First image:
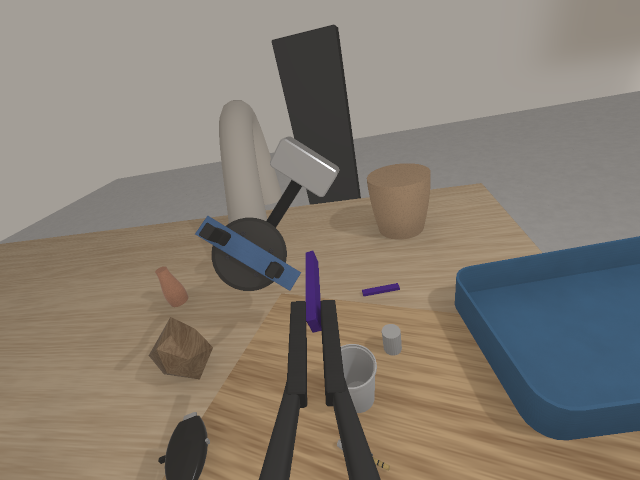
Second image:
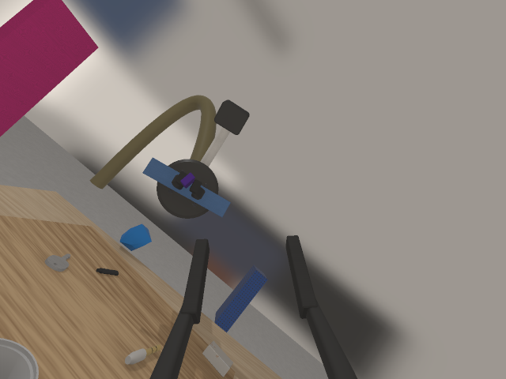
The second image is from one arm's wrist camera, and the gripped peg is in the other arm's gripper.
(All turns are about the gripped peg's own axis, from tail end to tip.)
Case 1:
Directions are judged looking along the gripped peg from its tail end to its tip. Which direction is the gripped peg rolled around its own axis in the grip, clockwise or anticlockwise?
Anticlockwise

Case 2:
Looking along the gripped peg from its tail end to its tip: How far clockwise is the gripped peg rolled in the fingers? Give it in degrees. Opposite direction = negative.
-18

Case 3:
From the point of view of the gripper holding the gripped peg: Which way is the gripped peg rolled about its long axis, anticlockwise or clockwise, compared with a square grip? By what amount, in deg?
18° anticlockwise

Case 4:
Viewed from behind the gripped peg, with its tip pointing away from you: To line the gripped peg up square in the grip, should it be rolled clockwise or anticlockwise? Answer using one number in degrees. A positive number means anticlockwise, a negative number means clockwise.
-18
